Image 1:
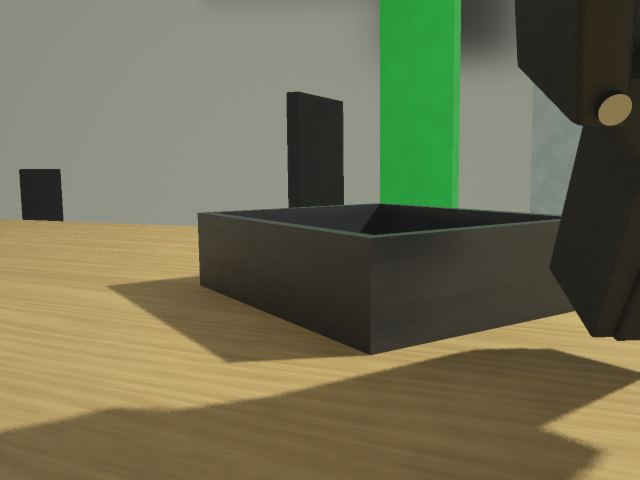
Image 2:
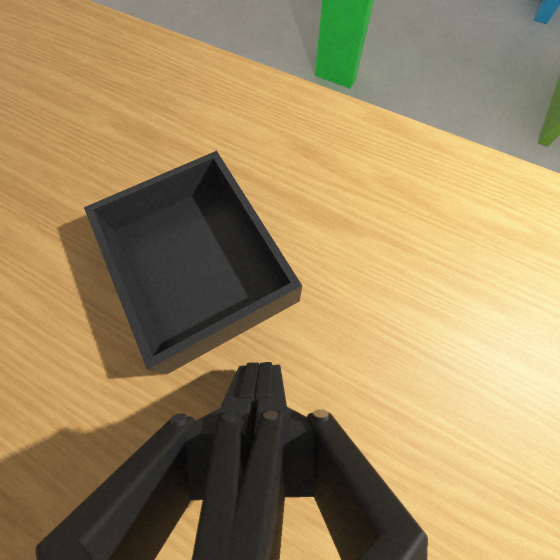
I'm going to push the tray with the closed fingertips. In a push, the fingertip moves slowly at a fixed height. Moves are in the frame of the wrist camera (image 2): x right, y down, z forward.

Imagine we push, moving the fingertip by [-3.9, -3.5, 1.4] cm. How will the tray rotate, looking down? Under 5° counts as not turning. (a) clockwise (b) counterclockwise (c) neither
a
